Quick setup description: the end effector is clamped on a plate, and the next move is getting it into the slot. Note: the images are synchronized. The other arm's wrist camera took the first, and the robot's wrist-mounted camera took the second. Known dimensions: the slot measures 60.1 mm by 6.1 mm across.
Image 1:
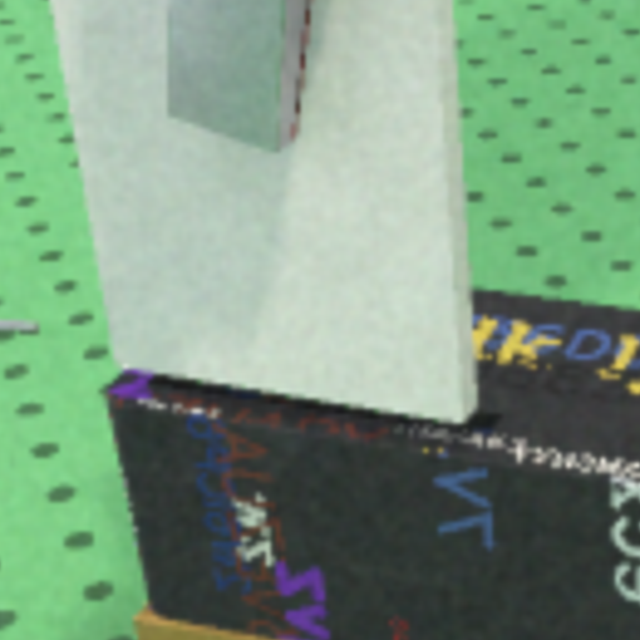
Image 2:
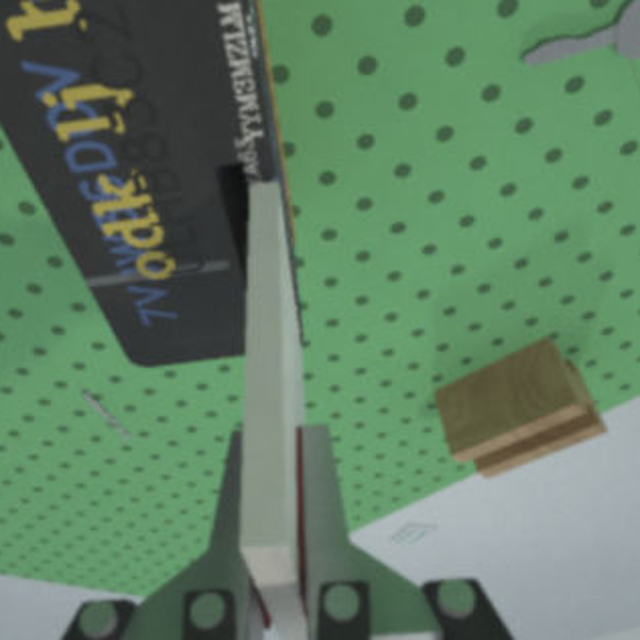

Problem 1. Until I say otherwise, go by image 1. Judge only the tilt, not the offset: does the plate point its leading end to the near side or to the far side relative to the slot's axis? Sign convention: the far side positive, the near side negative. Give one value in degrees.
-2
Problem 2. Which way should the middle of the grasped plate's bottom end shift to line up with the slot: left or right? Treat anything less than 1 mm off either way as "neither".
Right
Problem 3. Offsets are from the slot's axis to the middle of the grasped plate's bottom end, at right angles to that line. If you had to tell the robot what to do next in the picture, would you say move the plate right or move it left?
I'd say move it right.
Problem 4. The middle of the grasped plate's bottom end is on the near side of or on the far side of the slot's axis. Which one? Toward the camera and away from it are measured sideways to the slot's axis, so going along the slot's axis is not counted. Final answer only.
Near side
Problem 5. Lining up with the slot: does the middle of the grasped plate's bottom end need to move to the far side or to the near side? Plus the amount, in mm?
5.1 mm to the far side
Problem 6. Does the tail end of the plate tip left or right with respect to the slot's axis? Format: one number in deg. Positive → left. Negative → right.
-1
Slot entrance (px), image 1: (321, 399)
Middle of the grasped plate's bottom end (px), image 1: (293, 386)
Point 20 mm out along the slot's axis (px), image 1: (306, 289)
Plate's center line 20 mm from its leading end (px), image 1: (279, 270)
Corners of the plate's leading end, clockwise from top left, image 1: (115, 367), (135, 350), (477, 406), (463, 424)
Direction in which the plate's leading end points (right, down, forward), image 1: [0.00, 0.86, 0.51]
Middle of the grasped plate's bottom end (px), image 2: (280, 283)
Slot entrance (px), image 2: (252, 265)
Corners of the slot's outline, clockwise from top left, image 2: (214, 166), (243, 162), (280, 339), (259, 341)
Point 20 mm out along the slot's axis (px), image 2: (254, 328)
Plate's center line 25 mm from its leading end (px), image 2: (281, 368)
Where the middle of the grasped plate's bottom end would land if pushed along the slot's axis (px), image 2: (278, 265)
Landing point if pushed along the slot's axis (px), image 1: (297, 419)
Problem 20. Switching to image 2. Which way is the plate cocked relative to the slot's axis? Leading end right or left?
Right
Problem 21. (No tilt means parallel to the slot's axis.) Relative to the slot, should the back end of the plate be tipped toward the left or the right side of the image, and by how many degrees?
Toward the right side, 2 degrees
